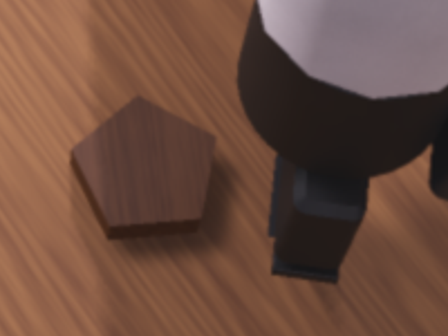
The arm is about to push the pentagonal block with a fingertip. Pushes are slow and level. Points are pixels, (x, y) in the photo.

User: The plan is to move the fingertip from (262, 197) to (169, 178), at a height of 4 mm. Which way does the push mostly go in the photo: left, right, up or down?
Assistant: left

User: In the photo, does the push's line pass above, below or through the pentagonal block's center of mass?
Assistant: Through it

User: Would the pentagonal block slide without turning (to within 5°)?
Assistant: Yes.
